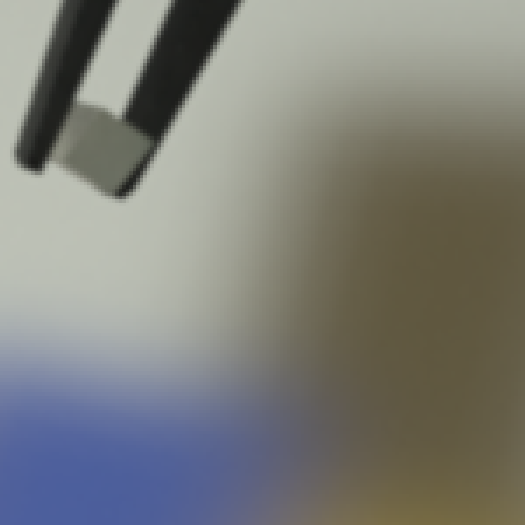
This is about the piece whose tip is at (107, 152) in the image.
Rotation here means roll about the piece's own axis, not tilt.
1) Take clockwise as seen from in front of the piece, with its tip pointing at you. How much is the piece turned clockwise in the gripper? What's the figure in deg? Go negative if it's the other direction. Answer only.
16
